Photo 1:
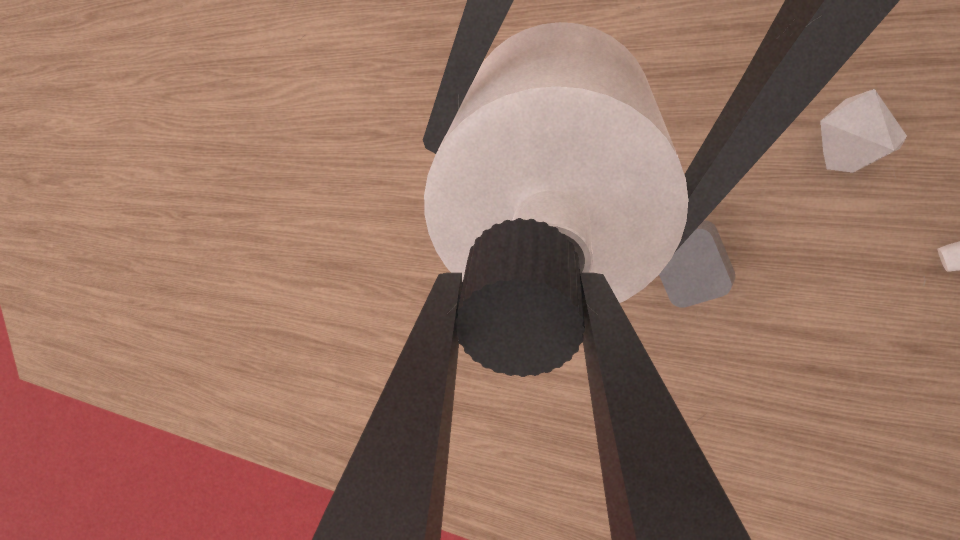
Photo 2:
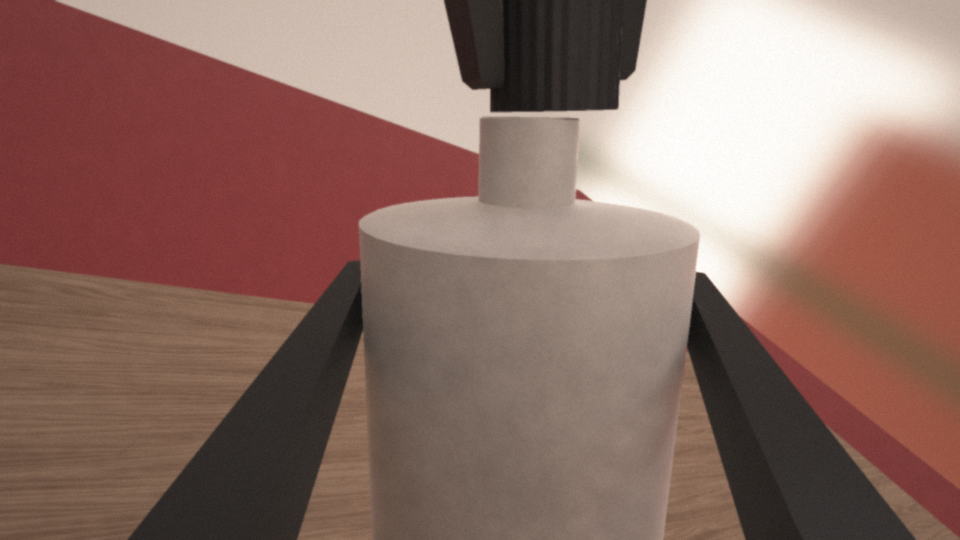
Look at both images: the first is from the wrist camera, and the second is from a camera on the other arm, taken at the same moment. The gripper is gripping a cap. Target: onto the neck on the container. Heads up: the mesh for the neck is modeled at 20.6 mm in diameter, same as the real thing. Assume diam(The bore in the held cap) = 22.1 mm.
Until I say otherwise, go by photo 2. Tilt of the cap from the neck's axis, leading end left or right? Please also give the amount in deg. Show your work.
Leading end at (553, 110)
20 mm back along its center line: (555, 7)
If it were straight, that would be at (558, 7)
The difference has a component of 3.5 px left
At about 5.01 px/mm, that's 3.5 / 5.01 = 0.7 mm
Its back end leans asin(0.7 / 20) = 2° that way, so its leading end points right
Answer: 2° right

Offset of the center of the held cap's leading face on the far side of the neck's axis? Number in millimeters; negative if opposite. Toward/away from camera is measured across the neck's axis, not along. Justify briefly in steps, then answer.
Photo 2: leading end at (553, 110), neck at (529, 117)
Photo 1: leading end at (522, 266), neck at (549, 261)
Let g be the gap along the axis, d the offset away from photo 2's camera, and s the offset to the right in photo 2
s ≈ 4.9 mm
In photo 2 it looks 1.4 mm out along the axis: 1.0 g - 0.01 d = 1.4
In photo 1 it looks 1.5 mm out along the axis: 0.56 g + 0.71 d - 0.44 s = 1.5
Solving: g = 1.4 mm, d = 4.0 mm
Answer: 4.0

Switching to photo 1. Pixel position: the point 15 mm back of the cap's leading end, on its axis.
(520, 306)

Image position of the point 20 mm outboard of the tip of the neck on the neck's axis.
(546, 314)

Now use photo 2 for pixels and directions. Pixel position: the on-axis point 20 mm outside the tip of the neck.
(533, 11)

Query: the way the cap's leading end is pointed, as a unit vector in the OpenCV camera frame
[0.02, 0.96, 0.27]

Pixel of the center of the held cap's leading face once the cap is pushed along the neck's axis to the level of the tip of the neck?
(553, 117)

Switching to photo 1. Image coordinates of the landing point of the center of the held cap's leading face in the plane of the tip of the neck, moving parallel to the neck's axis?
(523, 263)
